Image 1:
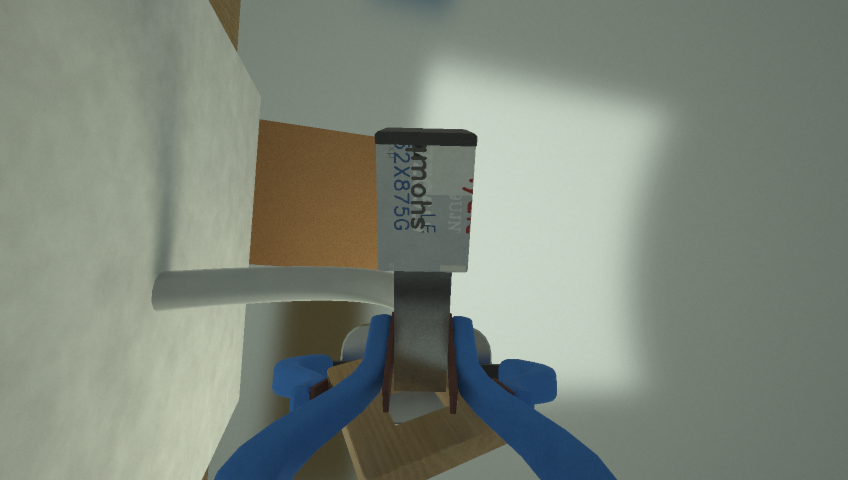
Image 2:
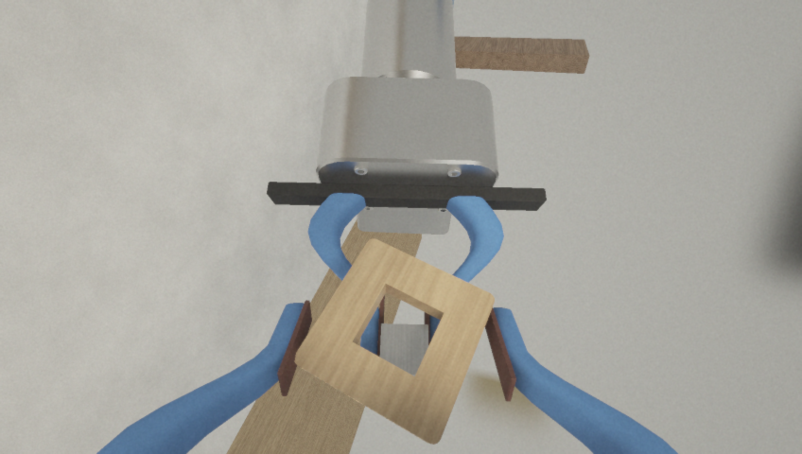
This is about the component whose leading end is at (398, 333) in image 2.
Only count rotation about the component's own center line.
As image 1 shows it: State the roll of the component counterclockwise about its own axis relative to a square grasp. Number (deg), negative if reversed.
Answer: +26

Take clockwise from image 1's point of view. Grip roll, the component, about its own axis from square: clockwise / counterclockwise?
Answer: Counterclockwise

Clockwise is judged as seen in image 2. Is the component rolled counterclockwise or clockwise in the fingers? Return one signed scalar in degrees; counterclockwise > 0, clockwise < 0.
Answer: -26

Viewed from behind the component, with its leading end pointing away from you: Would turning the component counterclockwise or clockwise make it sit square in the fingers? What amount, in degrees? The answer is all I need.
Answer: Counterclockwise, 26°
